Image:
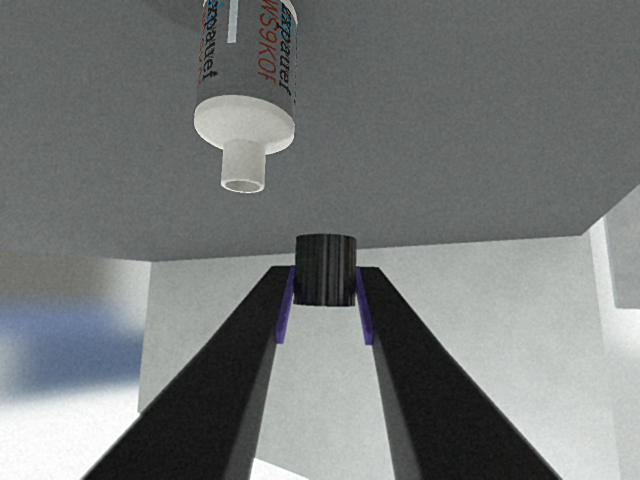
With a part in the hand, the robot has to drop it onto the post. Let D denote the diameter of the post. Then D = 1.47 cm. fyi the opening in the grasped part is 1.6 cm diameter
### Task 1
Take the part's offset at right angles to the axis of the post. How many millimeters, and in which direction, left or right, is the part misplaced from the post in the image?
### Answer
29.2 mm, right

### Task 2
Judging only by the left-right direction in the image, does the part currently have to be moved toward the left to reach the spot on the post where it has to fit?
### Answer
Yes

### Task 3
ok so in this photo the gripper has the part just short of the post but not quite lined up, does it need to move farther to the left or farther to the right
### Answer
farther to the left
